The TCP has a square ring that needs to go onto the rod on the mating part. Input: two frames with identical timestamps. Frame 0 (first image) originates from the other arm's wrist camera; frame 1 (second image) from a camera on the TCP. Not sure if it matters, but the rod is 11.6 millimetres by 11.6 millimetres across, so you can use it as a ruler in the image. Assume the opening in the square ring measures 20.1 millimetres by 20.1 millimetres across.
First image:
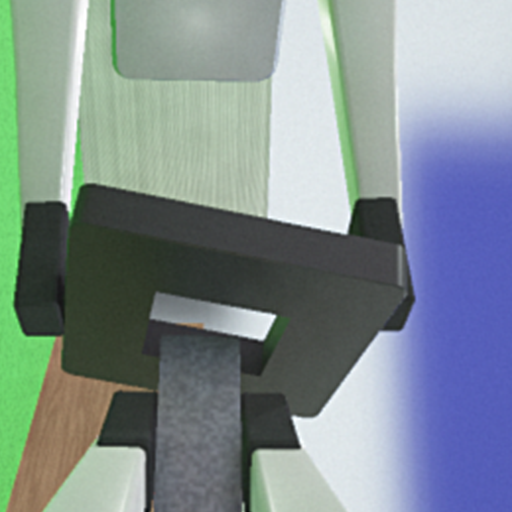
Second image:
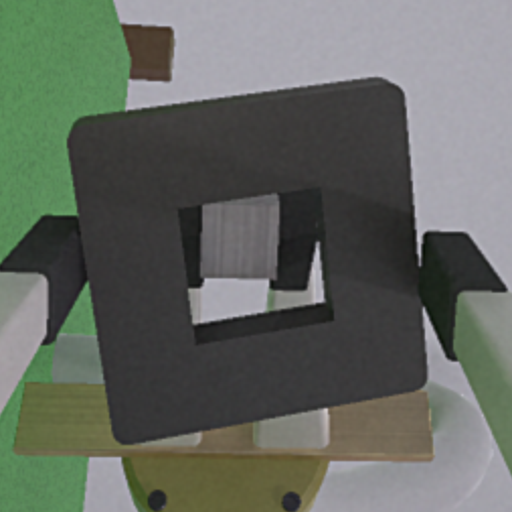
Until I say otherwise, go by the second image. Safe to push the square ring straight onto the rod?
No. Swing the square ring's tail end 6.4° left, pivoting on its leading end. Roll it 9.0° clockwise, as seen from its tail end. Then slide it straight on.
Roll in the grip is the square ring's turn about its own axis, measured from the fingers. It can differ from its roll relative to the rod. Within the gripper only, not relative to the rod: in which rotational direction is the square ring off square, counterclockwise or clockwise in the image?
Counterclockwise
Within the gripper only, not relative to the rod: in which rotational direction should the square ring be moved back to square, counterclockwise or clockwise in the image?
Clockwise
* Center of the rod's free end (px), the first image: [200, 354]
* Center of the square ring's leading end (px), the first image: [211, 337]
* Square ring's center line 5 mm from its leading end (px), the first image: [215, 309]
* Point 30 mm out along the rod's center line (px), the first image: [202, 200]
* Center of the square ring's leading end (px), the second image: [251, 249]
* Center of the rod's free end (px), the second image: [239, 242]
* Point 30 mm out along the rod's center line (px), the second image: [239, 326]
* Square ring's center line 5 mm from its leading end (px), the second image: [256, 261]
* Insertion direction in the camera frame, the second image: [-0.05, -0.16, 0.99]
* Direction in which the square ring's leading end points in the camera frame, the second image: [-0.16, -0.16, 0.97]
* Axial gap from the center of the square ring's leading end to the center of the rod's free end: 3.0 mm
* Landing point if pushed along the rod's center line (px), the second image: [251, 242]
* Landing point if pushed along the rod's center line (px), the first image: [211, 354]
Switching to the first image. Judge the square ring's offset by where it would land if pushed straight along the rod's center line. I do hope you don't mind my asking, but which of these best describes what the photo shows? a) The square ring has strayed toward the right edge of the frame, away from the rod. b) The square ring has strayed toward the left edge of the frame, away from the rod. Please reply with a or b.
a
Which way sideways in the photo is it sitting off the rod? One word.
right
